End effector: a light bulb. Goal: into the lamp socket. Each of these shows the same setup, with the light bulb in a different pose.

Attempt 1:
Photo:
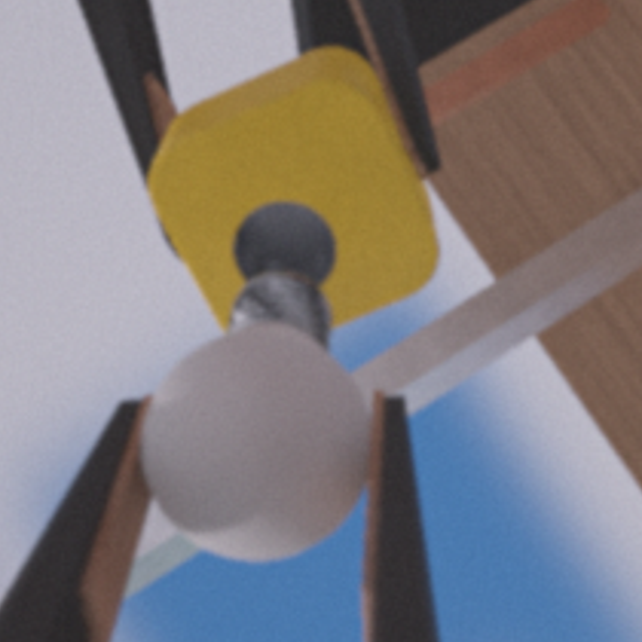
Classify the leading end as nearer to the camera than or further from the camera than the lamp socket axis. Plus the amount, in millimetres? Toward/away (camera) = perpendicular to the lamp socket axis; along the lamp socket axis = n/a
4.5 mm further
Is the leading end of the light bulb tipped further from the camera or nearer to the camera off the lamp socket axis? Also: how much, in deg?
7° nearer

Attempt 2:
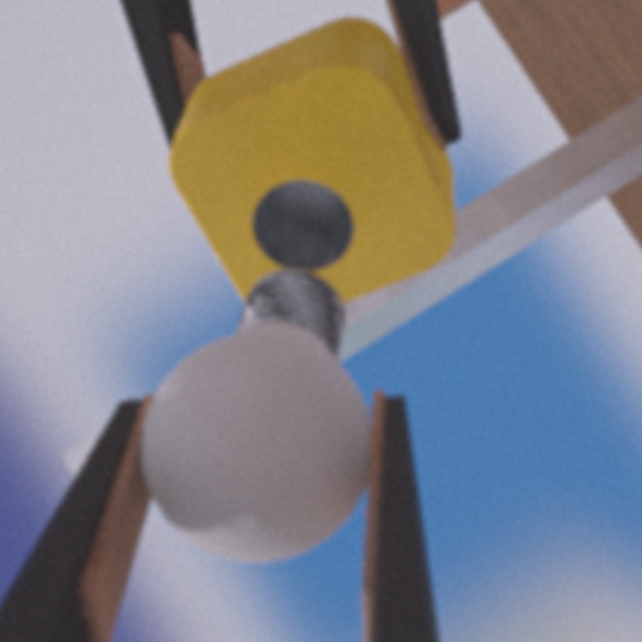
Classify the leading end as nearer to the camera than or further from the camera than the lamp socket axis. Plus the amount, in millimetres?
4.1 mm further
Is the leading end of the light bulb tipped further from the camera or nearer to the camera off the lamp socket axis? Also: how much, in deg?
2° nearer

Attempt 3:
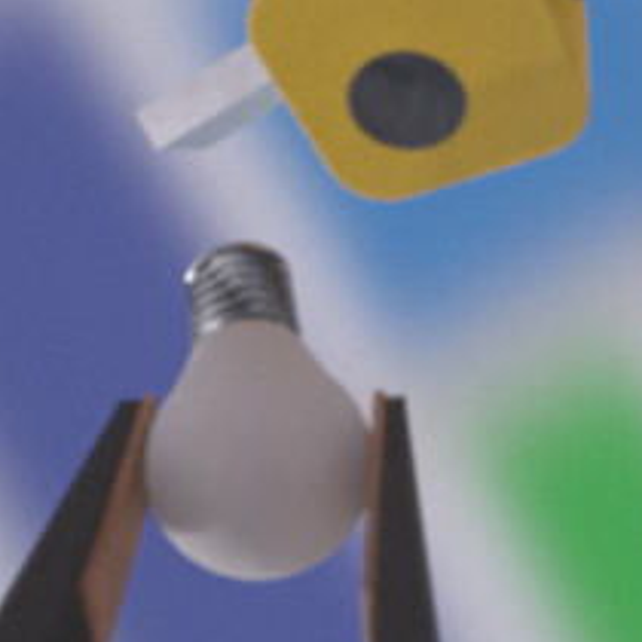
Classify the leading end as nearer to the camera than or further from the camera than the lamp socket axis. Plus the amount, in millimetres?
23.9 mm further
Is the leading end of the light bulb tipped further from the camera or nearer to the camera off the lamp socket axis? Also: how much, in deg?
1° nearer

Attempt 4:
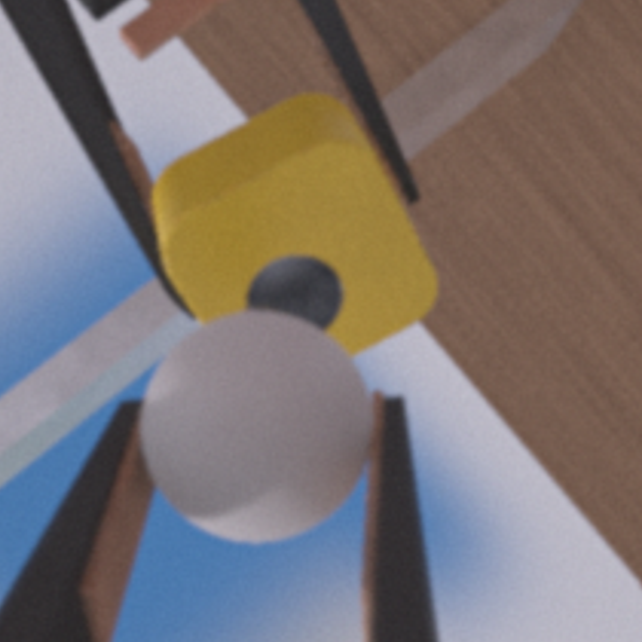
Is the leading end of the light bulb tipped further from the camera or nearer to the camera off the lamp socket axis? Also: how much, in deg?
16° further

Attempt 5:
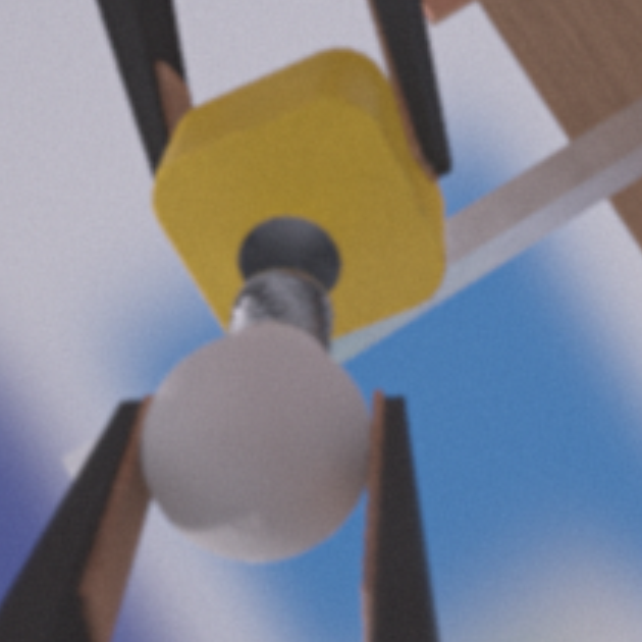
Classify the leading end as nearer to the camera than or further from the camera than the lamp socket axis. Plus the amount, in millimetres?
2.2 mm further
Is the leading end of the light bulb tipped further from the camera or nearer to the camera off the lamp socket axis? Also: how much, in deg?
1° nearer
